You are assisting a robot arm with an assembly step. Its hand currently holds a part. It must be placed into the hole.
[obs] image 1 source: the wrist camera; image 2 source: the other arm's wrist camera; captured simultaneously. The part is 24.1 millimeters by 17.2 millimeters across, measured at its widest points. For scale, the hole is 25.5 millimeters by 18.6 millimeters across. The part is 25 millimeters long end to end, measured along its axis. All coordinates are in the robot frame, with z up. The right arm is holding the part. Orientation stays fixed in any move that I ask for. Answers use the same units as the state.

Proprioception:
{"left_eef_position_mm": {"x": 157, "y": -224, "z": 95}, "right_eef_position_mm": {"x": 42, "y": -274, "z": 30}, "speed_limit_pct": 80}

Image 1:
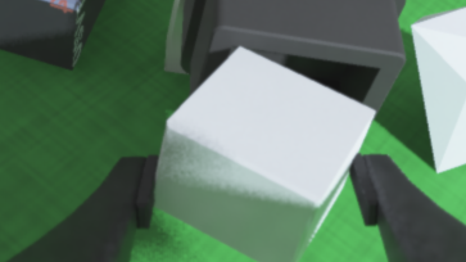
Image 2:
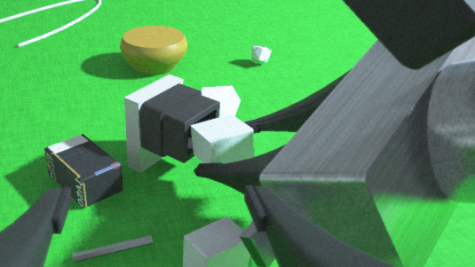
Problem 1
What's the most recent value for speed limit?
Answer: 80%
